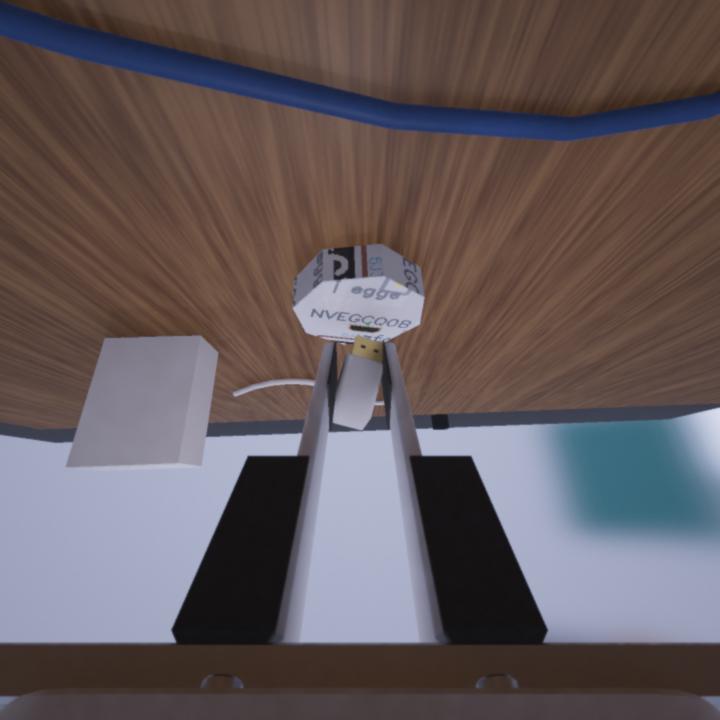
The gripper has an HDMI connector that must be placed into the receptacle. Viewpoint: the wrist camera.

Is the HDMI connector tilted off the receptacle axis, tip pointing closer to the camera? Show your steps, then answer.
If it were straight, the HDMI connector would be seen about 64° from end-on
It's seen about 77° from end-on
Its back end leans 77 - 64 = 13° farther from the camera, so its tip points closer to the camera
Answer: yes
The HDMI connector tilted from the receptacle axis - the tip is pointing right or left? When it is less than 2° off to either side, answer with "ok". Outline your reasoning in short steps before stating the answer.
Tip at (370, 340)
30 mm back along its center line: (352, 405)
If it were straight, that would be at (374, 405)
The difference has a component of 21.8 px left
At about 2.36 px/mm, that's 21.8 / 2.36 = 9.2 mm
Its back end leans asin(9.2 / 30) = 18° that way, so its tip points right
Answer: right
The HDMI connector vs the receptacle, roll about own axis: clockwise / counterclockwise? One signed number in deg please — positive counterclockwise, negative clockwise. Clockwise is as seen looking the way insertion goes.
-1
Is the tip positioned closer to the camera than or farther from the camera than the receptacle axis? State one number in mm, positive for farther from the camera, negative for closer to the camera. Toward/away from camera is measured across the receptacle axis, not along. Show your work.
Tip at (370, 340), receptacle at (364, 329)
Gap along the axis ≈ 8.4 mm
Pushed straight in, it lands at (369, 323)
Its miss has a component of 4.8 px closer to the camera
Scale that way ≈ 1.02 px/mm
Offset = 4.8 / 1.02 = 4.7 mm
Answer: -4.7
